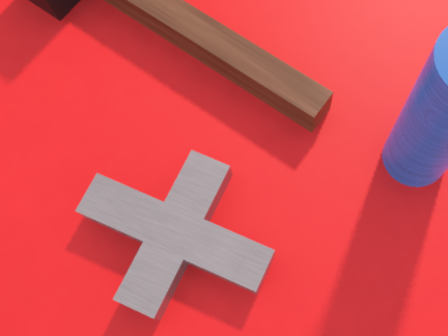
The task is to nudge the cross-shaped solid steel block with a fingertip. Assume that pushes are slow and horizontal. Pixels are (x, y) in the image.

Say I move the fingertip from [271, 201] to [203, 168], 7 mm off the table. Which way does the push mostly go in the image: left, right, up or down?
left

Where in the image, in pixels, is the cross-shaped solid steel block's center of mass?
[176, 233]

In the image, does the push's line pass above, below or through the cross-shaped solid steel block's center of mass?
Above it

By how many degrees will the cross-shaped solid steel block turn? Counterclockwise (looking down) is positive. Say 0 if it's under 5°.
21
